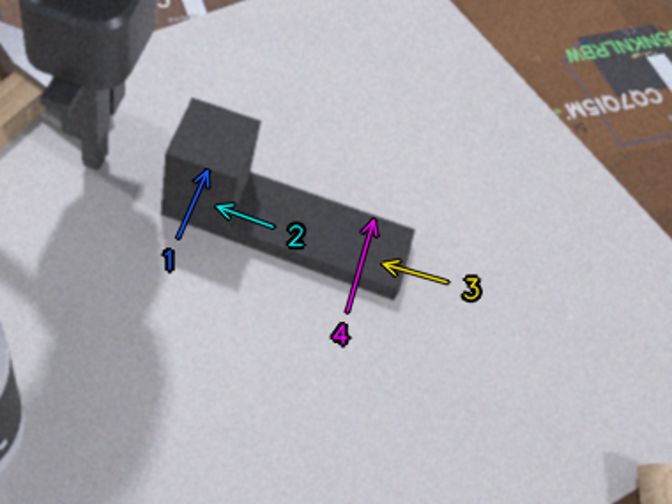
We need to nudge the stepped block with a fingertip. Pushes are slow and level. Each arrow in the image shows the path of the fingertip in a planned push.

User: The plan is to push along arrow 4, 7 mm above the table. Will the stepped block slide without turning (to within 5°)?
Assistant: No.
